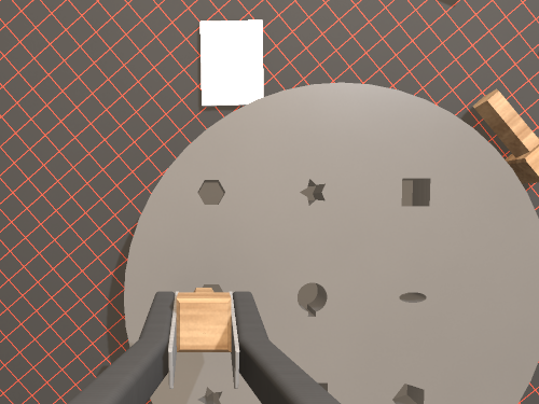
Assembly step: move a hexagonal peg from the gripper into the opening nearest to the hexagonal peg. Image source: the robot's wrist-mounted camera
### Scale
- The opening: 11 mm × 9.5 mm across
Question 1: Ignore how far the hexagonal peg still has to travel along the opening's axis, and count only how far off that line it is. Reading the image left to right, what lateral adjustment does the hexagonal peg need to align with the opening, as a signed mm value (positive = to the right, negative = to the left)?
+2.8 mm
